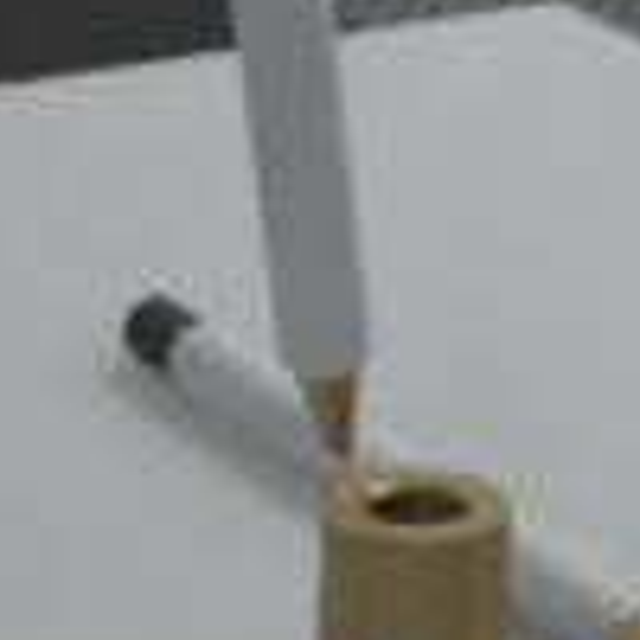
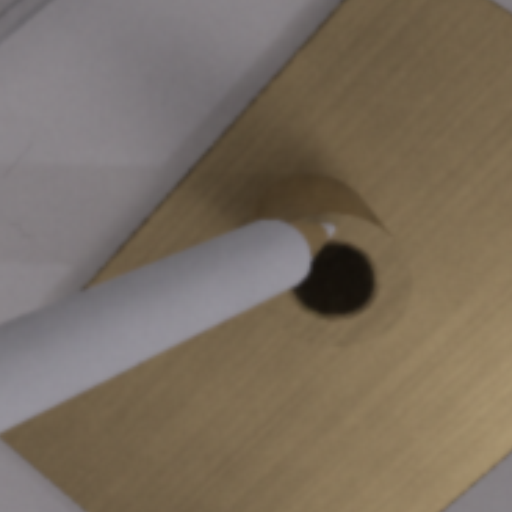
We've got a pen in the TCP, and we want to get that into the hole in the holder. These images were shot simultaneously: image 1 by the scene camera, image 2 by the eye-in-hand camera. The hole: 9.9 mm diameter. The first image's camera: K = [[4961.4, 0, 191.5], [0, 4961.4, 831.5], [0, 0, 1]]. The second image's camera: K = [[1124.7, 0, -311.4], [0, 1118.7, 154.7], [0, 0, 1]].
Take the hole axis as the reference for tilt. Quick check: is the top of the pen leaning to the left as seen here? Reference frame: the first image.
Yes.

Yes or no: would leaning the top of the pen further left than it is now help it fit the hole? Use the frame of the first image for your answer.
no

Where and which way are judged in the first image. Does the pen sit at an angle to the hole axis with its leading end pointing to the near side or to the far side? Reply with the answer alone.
far side

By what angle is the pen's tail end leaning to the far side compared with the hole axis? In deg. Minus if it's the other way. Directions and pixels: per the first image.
-25

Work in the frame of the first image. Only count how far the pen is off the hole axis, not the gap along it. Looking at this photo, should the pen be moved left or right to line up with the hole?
It should be moved right.

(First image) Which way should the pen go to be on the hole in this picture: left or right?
right

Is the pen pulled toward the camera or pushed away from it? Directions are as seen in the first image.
pushed

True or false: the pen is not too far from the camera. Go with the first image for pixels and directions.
False

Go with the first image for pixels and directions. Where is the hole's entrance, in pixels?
x=416, y=503

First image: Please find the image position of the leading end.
x=342, y=479

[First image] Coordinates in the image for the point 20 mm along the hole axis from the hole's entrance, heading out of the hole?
x=421, y=302

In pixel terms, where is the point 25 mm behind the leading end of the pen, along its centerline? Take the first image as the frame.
x=318, y=288

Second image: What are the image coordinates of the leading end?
x=331, y=228

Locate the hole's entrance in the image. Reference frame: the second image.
x=332, y=280

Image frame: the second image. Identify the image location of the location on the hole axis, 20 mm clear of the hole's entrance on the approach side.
x=347, y=316

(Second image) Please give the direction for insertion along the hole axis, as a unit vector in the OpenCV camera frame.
[0.42, -0.11, 0.90]

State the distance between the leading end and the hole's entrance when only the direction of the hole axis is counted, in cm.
0.15

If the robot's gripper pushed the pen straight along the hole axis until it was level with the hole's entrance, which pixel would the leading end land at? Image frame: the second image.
x=330, y=226

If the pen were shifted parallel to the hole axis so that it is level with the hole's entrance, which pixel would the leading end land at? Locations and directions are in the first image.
x=342, y=493

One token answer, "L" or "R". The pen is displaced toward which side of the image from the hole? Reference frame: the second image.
L

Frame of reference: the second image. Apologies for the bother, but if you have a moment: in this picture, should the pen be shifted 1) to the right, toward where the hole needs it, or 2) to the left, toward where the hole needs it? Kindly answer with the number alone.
1
